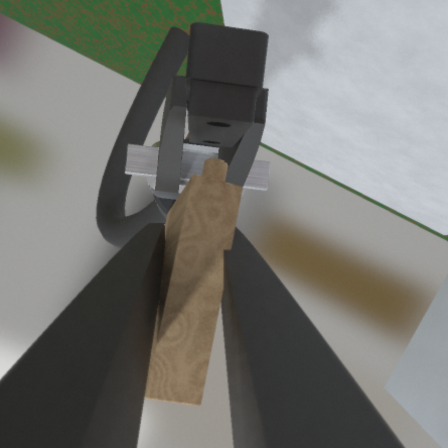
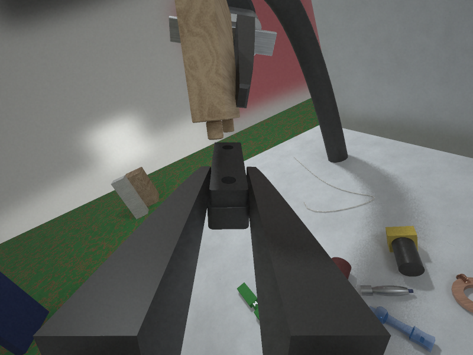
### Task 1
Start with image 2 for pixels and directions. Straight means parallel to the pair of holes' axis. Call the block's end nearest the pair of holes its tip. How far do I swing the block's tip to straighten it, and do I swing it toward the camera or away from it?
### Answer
15°, away from the camera
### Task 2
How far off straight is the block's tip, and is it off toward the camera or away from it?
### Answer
15°, toward the camera
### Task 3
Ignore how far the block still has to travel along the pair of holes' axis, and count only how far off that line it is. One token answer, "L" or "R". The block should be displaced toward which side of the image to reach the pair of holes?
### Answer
R
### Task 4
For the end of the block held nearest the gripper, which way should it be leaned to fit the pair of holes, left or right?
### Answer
right
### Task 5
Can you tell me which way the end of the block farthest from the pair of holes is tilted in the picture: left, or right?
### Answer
Left
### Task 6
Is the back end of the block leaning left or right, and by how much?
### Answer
Left, 6°
